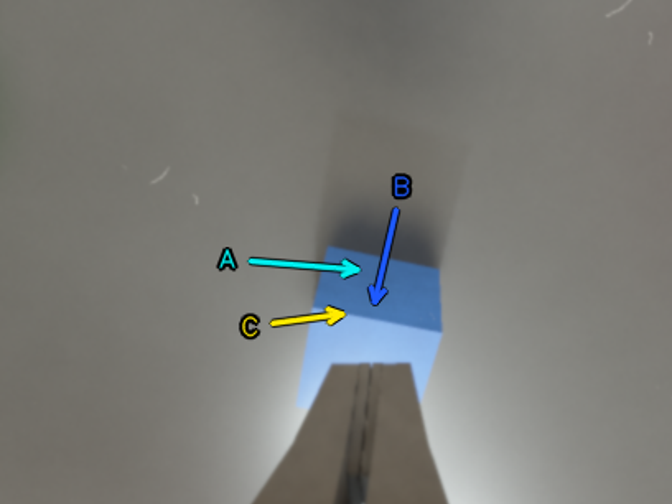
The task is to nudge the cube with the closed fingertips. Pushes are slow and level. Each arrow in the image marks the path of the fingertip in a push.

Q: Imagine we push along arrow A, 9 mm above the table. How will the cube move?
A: It slides, and turns clockwise by about 35° (seen from above).
